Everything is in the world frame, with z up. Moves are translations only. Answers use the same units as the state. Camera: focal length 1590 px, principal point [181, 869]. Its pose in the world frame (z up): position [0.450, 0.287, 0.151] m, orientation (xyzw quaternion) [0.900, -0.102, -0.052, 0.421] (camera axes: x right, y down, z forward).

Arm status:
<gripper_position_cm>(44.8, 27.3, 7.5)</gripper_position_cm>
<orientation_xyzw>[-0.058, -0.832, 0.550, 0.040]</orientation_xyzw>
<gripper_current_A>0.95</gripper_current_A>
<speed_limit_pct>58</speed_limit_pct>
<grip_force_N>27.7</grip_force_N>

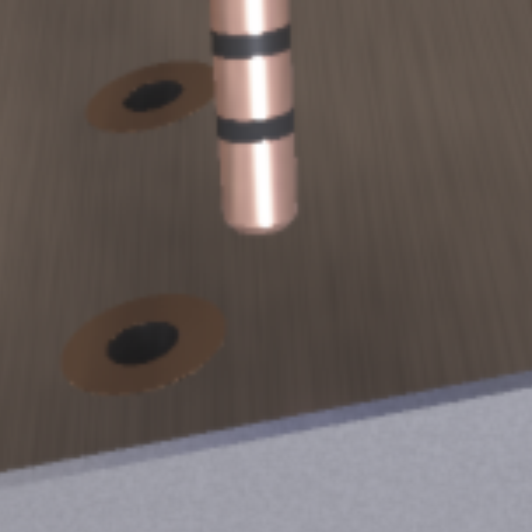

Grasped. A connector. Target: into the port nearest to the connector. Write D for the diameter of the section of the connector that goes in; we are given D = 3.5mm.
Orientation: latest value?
[-0.058, -0.832, 0.550, 0.040]

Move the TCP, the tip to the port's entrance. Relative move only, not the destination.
(-0.7, -0.6, -0.2)
